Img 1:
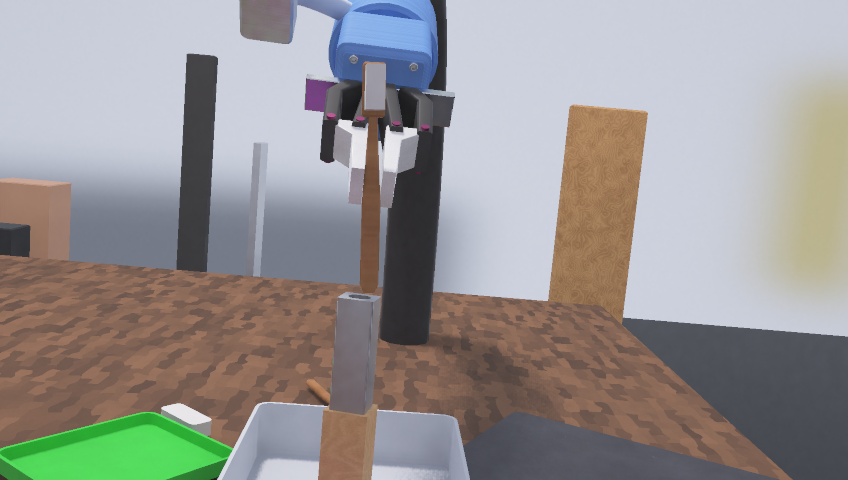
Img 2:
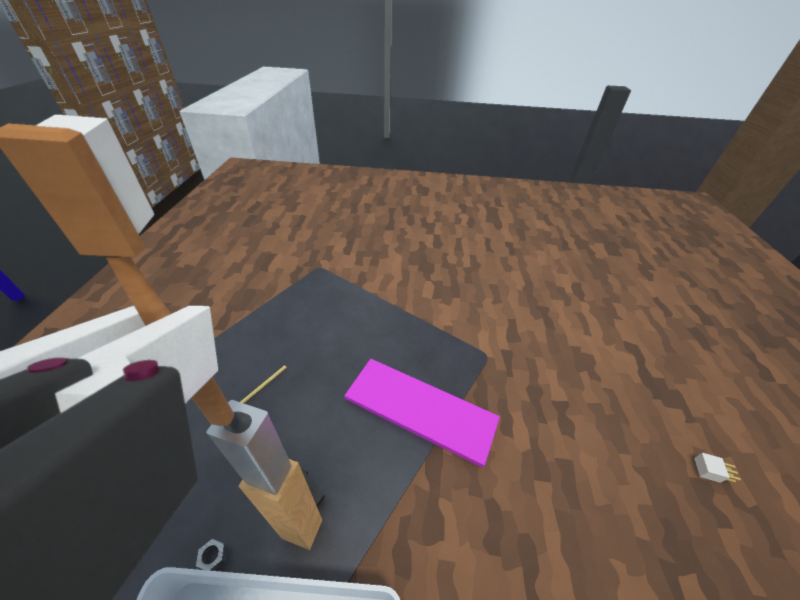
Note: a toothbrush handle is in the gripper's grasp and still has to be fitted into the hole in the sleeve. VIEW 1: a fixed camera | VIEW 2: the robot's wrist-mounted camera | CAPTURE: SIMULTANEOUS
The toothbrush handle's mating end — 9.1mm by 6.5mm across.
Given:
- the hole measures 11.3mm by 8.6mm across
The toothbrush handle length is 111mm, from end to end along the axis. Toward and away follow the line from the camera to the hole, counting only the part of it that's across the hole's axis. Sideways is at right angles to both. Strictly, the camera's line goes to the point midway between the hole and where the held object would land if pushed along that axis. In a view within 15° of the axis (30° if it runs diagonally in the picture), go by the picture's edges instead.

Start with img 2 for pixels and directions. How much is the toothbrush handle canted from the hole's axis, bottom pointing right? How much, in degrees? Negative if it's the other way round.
0
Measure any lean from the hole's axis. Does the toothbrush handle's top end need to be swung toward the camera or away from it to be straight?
The top end needs to be swung away from the camera.
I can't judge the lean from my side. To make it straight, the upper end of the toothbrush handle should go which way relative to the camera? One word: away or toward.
away
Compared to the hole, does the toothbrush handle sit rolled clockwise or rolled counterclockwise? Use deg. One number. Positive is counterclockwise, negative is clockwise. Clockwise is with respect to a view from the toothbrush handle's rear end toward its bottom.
+20
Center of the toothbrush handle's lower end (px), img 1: (368, 292)
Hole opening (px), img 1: (359, 296)
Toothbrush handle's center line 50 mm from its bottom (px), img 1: (371, 189)
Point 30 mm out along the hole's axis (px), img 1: (364, 236)
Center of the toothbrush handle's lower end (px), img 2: (224, 421)
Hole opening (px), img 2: (237, 422)
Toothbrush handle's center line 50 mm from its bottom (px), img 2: (176, 347)
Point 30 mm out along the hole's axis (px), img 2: (212, 380)
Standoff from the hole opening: 2.4 mm
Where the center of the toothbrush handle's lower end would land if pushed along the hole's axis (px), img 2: (226, 424)
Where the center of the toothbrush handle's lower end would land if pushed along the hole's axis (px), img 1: (368, 297)
